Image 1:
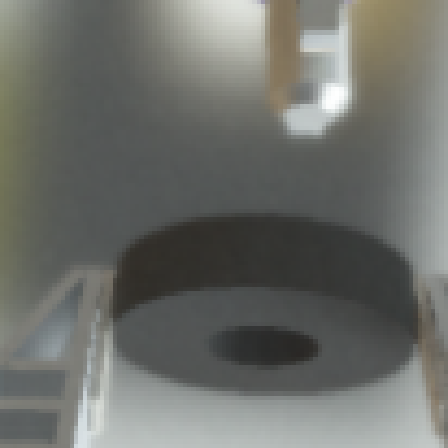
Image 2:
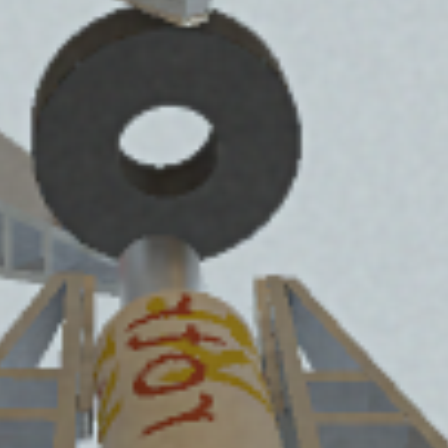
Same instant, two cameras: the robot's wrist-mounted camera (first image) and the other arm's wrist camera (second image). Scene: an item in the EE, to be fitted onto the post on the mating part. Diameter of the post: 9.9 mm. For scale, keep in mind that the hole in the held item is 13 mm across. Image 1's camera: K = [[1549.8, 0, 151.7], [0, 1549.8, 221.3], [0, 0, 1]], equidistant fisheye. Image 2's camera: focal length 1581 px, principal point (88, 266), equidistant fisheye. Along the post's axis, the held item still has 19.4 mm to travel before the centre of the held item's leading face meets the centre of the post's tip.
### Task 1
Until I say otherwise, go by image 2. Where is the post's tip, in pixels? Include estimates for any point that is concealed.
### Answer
(156, 263)

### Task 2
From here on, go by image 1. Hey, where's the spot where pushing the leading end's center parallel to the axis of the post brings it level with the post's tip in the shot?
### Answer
(265, 128)

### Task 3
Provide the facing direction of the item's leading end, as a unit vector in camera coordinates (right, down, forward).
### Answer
[0.07, -0.90, 0.42]

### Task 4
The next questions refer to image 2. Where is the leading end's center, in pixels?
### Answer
(168, 152)

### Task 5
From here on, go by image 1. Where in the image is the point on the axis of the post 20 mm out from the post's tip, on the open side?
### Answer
(311, 272)

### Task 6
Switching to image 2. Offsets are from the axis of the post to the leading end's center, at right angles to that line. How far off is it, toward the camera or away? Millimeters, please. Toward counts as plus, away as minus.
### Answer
+4 mm

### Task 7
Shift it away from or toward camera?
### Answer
Away

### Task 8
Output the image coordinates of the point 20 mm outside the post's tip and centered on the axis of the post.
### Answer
(142, 185)

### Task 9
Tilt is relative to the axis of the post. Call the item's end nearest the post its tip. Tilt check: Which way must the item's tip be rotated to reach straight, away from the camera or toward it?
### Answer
The tip must be rotated 2° toward the camera.

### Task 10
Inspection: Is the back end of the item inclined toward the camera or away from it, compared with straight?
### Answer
The back end is inclined 2° toward the camera.

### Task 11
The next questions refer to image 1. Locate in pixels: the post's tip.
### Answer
(308, 116)

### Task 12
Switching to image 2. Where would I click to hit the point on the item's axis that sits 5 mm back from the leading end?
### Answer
(164, 134)

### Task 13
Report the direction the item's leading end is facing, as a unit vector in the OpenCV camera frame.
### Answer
[0.05, 0.53, -0.85]

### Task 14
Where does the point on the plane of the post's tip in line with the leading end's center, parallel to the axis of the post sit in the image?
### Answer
(184, 226)

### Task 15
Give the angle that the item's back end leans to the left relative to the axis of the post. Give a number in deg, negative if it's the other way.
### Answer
0

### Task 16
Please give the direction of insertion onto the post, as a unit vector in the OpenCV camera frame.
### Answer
[0.05, 0.50, -0.87]

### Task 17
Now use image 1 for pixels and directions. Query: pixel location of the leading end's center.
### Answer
(266, 277)

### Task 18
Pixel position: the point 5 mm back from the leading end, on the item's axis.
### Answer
(264, 317)

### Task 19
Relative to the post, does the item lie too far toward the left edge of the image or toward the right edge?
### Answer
It lies too far toward the left edge.
